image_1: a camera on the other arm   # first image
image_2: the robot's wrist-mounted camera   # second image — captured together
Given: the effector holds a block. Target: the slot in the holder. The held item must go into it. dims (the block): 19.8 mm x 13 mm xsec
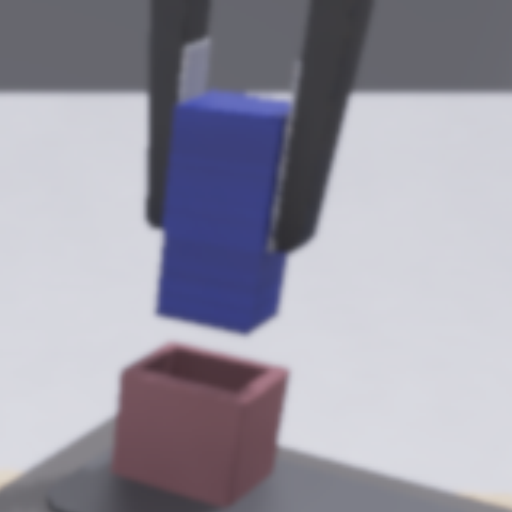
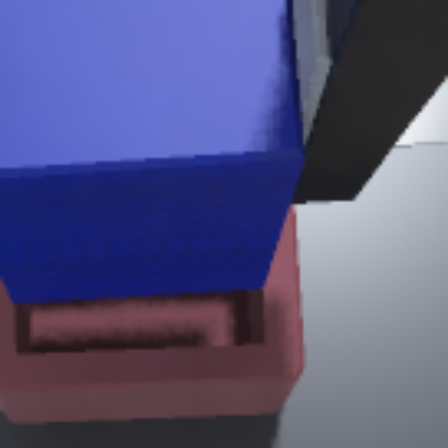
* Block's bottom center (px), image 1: [215, 317]
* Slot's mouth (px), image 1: [205, 368]
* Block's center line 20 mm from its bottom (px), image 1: [230, 209]
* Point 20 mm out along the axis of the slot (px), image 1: [218, 265]
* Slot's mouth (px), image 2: [136, 266]
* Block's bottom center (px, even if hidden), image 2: [132, 218]
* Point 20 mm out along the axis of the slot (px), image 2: [133, 208]
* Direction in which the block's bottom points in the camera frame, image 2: [0.08, 0.18, 0.98]
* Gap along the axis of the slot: 10 mm
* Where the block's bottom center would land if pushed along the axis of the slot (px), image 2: [134, 245]
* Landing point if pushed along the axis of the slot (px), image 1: [209, 365]
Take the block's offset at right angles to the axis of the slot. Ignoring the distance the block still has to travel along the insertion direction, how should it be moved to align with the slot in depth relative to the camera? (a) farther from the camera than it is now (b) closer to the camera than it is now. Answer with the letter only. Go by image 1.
b
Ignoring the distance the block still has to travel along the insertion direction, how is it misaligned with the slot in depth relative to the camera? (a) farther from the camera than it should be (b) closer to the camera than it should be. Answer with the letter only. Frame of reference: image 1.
a
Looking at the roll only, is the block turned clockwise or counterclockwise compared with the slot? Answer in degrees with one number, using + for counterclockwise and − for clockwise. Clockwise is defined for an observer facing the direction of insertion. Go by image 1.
1
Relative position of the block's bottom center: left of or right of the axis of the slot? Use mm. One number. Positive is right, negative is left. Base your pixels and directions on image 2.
0
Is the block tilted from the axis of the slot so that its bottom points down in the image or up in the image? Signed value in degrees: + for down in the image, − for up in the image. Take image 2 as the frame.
0
